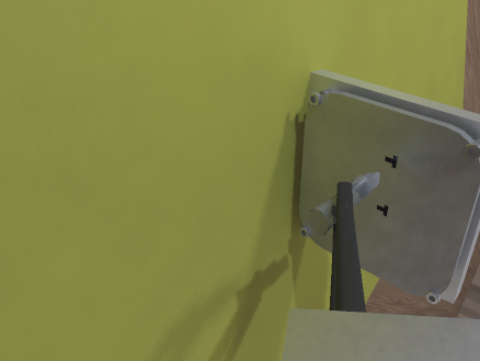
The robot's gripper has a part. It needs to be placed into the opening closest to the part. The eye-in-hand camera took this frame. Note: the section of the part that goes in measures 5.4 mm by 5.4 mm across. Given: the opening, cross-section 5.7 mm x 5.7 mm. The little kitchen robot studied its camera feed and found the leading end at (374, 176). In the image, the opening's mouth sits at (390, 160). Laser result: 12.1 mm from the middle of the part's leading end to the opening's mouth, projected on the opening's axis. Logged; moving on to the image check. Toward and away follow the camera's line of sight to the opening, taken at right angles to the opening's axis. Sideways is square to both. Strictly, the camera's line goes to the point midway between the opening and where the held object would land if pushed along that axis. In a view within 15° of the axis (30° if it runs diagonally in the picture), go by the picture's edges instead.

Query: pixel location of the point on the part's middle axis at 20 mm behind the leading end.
(346, 198)

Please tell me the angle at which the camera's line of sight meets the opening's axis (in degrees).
34°

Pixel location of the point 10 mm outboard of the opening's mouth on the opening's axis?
(379, 168)

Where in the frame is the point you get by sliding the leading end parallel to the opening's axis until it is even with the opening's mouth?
(387, 166)

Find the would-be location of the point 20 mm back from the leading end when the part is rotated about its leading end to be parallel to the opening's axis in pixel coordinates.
(347, 194)

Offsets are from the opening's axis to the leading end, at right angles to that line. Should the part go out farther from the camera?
No

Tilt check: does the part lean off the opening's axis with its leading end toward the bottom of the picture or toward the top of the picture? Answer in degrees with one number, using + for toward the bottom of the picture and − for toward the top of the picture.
-3

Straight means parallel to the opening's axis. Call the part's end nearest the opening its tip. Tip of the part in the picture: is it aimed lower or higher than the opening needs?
higher

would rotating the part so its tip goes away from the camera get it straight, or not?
yes

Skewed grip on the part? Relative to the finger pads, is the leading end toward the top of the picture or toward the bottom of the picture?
Up

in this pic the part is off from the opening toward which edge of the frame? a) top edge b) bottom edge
b
